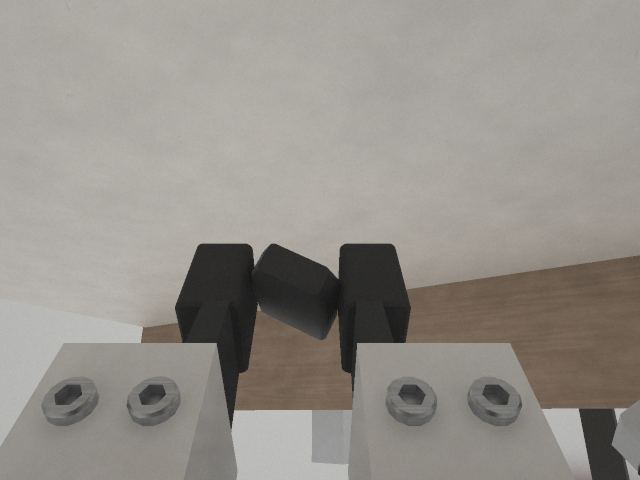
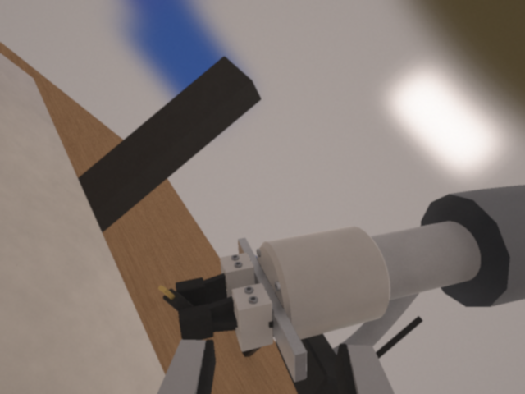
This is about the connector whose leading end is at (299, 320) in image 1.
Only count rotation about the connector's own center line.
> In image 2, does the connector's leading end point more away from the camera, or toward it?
toward
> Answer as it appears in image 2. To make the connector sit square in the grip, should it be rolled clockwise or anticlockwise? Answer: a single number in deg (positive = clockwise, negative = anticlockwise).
26
